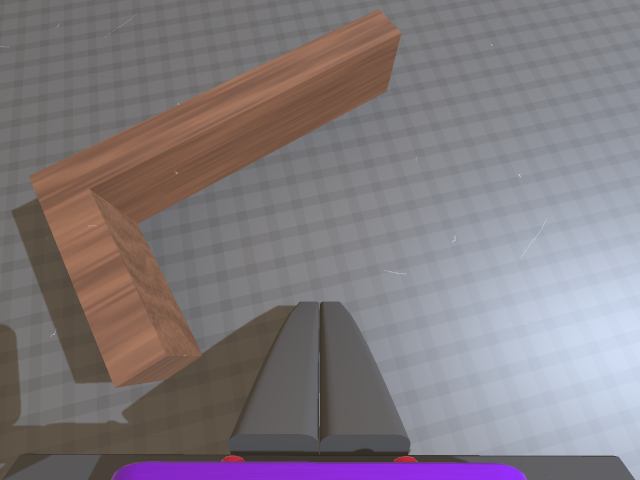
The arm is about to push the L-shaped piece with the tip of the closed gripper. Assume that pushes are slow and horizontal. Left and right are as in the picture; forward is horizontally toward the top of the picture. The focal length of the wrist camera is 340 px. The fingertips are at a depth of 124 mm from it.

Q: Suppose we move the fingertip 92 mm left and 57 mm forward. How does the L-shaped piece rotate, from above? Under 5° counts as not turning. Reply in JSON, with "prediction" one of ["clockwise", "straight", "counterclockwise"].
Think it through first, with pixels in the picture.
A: The push goes from (319, 307) to (100, 169).
In the picture, it goes mostly left.
The center of mass is at (210, 169). Projected to the push's height, it's at (216, 180).
The push's line passes below the center of mass.
Pushing left, below the center of mass, turns it clockwise.
Answer: {"prediction": "clockwise"}
